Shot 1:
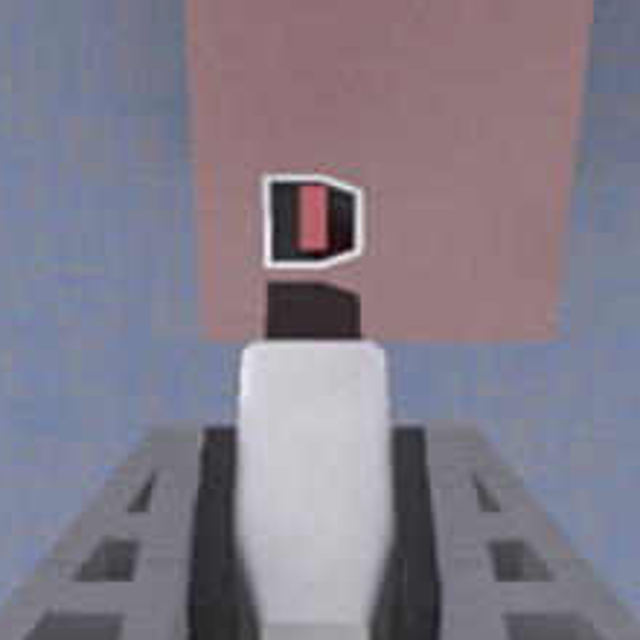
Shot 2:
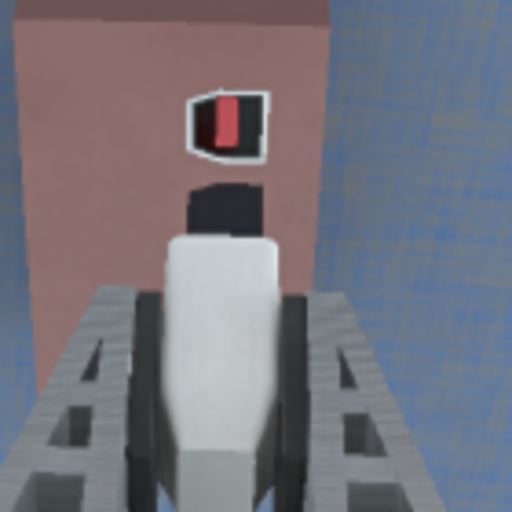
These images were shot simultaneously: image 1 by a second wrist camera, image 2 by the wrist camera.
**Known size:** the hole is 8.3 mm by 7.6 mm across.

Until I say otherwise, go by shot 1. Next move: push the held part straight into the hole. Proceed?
Yes. It's lined up and straight, so slide it straight in.
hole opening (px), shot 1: (313, 222)
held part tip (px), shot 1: (313, 321)
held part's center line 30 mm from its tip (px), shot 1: (314, 587)
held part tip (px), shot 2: (224, 213)
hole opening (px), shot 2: (227, 126)
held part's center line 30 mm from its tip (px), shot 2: (217, 425)
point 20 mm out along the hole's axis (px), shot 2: (223, 242)
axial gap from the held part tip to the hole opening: 15.3 mm
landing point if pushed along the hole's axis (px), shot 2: (226, 126)
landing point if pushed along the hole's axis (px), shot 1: (313, 222)
